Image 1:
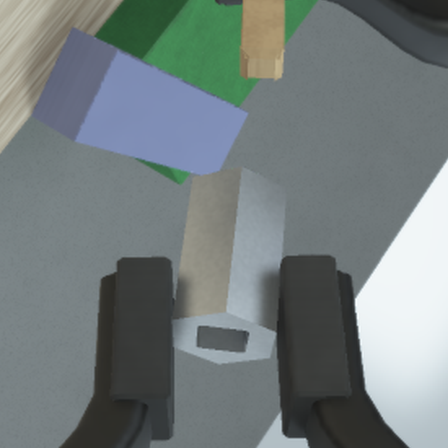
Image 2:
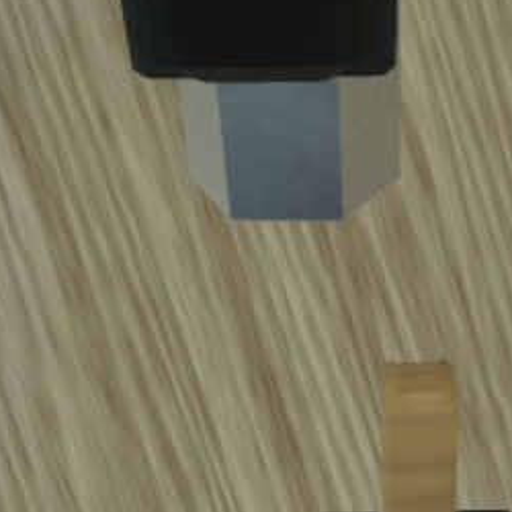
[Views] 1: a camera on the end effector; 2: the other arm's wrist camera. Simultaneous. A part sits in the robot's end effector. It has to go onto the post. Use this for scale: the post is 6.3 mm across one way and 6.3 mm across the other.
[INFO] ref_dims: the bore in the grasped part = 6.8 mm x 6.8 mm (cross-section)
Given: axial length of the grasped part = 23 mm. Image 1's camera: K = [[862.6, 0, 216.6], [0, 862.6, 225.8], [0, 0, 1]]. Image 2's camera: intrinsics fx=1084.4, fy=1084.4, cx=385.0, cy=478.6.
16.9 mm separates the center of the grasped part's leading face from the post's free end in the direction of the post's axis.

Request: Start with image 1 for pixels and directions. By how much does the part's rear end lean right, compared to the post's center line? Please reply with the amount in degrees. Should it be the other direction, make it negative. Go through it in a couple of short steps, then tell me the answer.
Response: Leading end at (237, 196)
20 mm back along its center line: (224, 317)
If it were straight, that would be at (232, 319)
The difference has a component of 7.6 px left
At about 7.48 px/mm, that's 7.6 / 7.48 = 1.0 mm
Its rear end leans asin(1.0 / 20) = 3° that way, so its leading end points right
So: -3
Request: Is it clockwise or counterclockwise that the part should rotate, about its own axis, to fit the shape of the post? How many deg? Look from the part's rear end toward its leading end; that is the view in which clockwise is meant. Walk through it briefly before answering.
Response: Across its leading end, its midline runs from (192, 191) to (283, 202)
Matched to the post, that would run from (192, 193) to (283, 200)
So it's rolled about 4° clockwise
So: Counterclockwise, 4°
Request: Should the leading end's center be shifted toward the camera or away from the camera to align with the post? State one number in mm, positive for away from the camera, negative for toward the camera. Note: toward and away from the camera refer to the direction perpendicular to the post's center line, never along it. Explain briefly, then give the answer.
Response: Image 1: leading end at (237, 196), post at (261, 68)
Image 2: leading end at (295, 180), post at (418, 377)
Let g be the gap along the axis, d the offset away from image 1's camera, and s the offset to the right in image 1
s ≈ -2.7 mm
In image 1 it looks 18.5 mm out along the axis: 0.73 g + 0.69 d + 0.01 s = 18.5
In image 2 it looks -9.3 mm across the axis (right is positive): -1.0 d + 0.07 s = -9.3
Solving: g = 16.8 mm, d = 9.1 mm
So: -9.1
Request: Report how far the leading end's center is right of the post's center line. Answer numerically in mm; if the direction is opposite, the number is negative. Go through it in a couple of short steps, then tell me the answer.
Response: Leading end at (237, 196), post at (261, 68)
Gap along the axis ≈ 16.9 mm
Pushed straight on, it lands at (242, 108)
Its miss has a component of 17.8 px left
Scale that way ≈ 6.56 px/mm
Offset = 17.8 / 6.56 = 2.7 mm
So: -2.7
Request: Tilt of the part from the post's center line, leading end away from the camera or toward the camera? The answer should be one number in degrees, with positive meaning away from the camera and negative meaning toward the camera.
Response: 1
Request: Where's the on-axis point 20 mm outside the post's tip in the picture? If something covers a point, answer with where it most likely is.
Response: (257, 177)
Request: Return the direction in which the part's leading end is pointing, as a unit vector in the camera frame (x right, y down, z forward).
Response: [0.10, -0.83, 0.55]
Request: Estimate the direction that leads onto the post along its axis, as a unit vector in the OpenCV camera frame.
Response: [0.05, -0.84, 0.54]
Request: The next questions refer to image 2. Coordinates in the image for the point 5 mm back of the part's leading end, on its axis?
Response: (290, 114)
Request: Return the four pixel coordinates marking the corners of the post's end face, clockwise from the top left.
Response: (386, 359), (447, 356), (453, 395), (389, 398)
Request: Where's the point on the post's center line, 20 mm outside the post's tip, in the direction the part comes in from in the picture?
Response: (420, 154)
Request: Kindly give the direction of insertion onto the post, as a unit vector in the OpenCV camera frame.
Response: [0.01, 0.72, 0.69]
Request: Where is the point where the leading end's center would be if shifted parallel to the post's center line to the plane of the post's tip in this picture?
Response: (309, 361)
